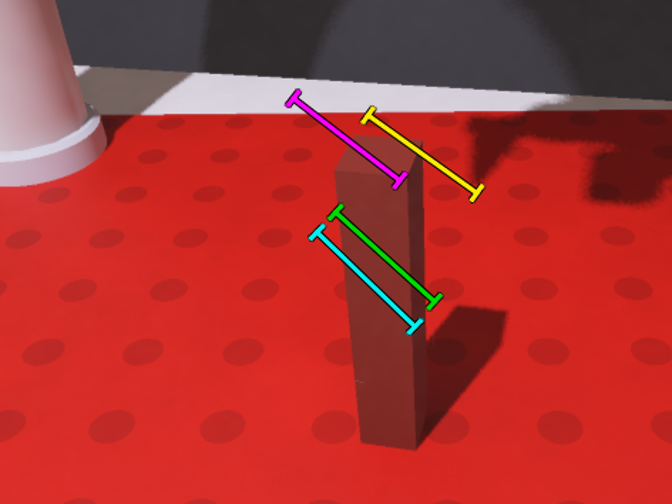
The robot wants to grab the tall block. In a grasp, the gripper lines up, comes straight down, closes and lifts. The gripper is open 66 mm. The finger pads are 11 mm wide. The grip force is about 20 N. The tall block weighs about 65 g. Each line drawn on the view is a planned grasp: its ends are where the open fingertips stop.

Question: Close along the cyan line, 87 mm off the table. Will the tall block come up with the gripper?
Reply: No
